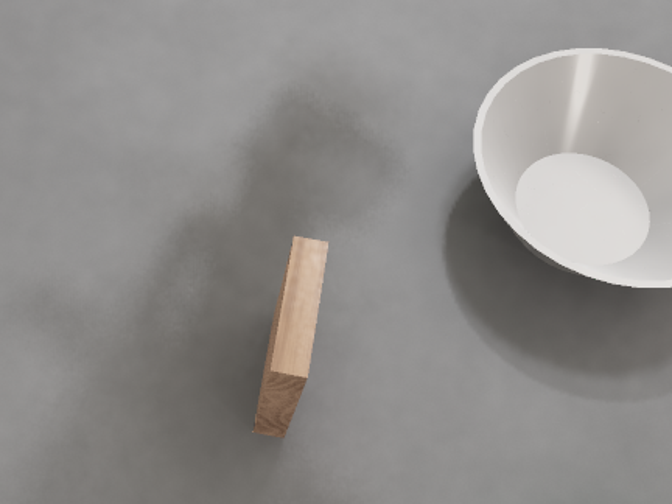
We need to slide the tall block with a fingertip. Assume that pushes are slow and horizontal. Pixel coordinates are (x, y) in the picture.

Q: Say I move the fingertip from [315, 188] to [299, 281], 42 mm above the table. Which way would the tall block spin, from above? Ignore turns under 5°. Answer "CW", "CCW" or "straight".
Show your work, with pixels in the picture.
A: In the picture, it goes mostly down.
The center of mass is at [288, 342]. Projected to the push's height, it's at [291, 334].
The push's line passes through the center of mass.
Pushing down, through the center of mass, slides it with almost no turn.
Answer: straight
